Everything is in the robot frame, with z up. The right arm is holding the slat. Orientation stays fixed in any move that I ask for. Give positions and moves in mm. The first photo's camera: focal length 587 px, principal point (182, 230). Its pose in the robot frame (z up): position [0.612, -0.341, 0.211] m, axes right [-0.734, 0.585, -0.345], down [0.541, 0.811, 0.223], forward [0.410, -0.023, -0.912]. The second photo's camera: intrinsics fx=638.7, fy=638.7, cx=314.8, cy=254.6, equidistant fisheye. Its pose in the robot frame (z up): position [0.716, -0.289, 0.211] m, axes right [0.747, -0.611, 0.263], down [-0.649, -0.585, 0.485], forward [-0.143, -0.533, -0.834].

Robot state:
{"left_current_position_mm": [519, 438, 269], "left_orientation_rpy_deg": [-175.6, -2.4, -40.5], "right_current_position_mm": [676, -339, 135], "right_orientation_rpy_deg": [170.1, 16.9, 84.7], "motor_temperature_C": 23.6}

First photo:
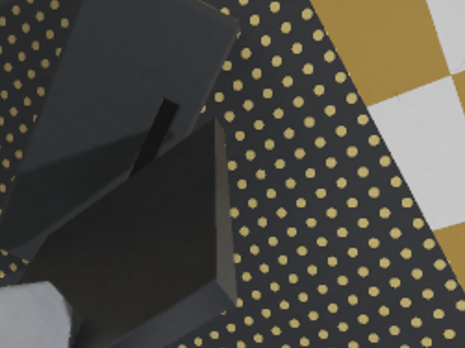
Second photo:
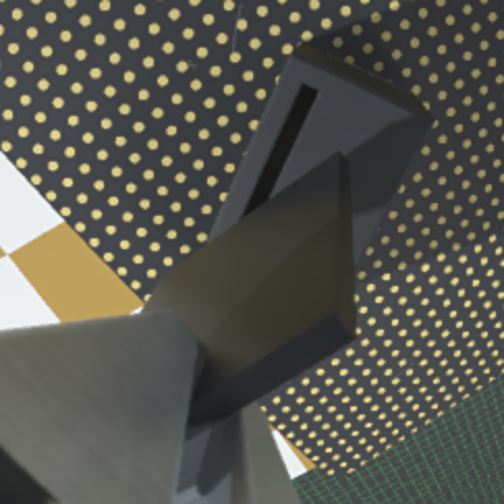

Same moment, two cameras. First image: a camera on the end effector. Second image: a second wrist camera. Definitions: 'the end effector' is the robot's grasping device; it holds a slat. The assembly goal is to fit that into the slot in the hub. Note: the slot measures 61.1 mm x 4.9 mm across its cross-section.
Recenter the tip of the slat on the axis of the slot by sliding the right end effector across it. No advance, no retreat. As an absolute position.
[682, -336, 135]
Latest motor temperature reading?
23.6 C
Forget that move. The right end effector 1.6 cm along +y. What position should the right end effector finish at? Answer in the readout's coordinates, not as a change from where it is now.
[676, -323, 135]
